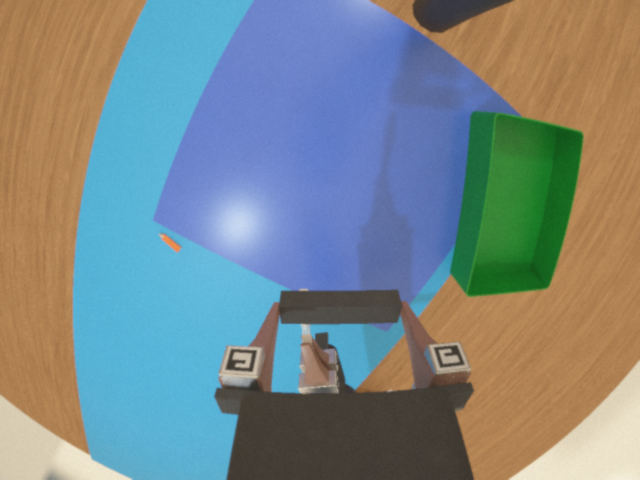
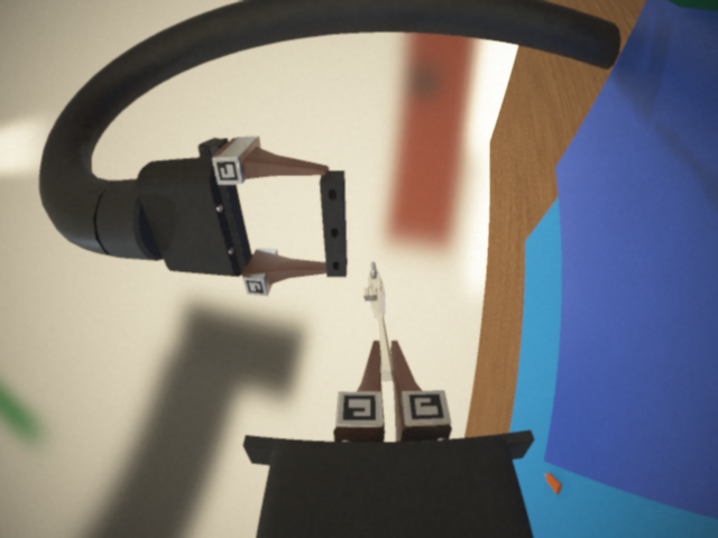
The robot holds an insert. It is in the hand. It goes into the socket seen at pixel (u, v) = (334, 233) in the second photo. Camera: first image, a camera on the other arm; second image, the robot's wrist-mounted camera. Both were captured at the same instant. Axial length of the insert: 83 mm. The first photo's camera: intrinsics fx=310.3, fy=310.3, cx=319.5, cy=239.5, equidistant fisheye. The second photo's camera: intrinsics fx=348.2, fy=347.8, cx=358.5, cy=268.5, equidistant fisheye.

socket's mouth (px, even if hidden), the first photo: (341, 316)
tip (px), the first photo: (303, 290)
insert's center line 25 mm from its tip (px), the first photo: (305, 313)
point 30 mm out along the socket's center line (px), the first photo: (339, 344)
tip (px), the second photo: (372, 265)
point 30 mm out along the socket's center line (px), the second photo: (330, 264)
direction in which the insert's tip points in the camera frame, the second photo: [-0.06, -0.65, 0.76]
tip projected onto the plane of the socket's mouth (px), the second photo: (372, 264)
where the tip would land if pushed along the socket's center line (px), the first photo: (303, 289)
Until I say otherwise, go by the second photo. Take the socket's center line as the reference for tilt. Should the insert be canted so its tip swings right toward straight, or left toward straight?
Right
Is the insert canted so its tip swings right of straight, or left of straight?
Left
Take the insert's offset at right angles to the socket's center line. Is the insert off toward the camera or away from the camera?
away from the camera
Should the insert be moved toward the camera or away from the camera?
toward the camera
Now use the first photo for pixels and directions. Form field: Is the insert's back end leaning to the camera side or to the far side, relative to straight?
The back end leans 4.2° to the far side.
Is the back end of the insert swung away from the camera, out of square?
Yes
